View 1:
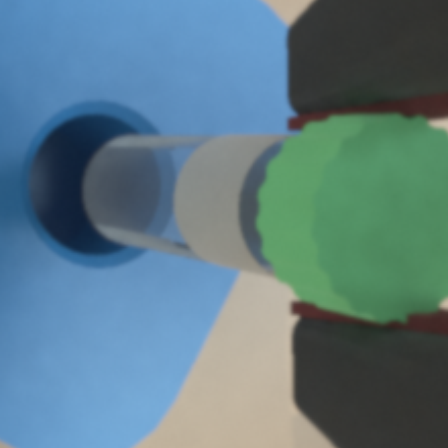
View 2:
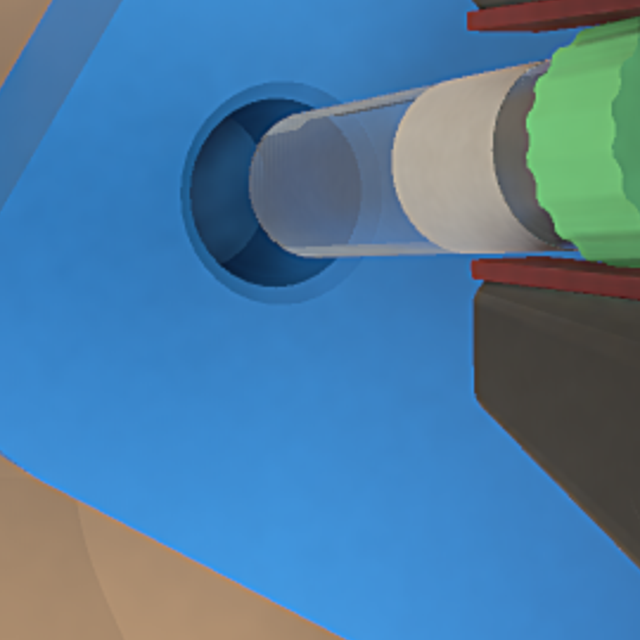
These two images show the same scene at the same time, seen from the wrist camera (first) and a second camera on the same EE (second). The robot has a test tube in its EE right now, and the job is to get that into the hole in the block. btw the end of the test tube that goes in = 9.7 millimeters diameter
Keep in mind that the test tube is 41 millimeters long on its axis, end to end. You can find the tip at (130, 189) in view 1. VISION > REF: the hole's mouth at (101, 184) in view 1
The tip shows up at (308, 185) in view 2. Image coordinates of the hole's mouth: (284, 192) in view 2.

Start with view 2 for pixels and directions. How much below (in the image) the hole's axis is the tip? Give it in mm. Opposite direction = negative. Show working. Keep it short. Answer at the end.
Tip at (308, 185), hole at (284, 192)
Gap along the axis ≈ 5.3 mm
Pushed straight in, it lands at (276, 184)
Its miss has a component of 8.4 px up in the image
Scale that way ≈ 14.28 px/mm
Offset = 8.4 / 14.28 = 0.6 mm
Final answer: -0.6
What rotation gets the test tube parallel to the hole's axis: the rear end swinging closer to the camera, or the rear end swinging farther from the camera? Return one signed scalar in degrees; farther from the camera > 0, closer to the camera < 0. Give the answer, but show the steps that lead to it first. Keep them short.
If it were straight, the test tube would be seen about 26° from end-on
It's seen about 27° from end-on
Its rear end leans 27 - 26 = 1° farther from the camera, so its tip points closer to the camera
Final answer: -1
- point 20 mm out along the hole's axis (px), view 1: (199, 176)
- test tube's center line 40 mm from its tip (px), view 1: (394, 218)
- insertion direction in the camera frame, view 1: [-0.43, 0.03, 0.90]
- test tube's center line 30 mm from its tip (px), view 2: (577, 152)
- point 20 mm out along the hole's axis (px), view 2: (427, 199)
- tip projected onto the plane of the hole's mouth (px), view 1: (107, 191)
